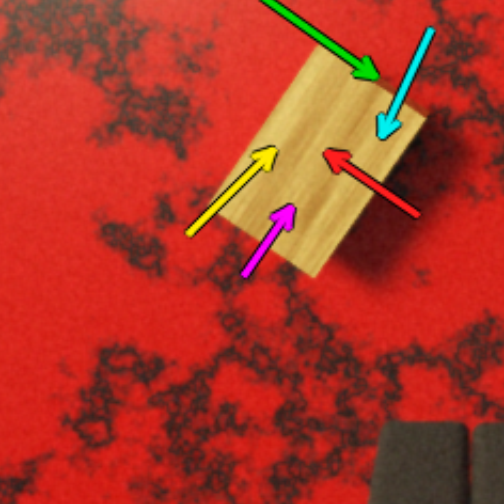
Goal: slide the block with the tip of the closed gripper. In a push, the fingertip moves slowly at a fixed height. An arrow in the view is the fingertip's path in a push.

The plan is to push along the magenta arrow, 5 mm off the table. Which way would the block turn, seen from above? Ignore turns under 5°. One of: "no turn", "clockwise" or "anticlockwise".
no turn
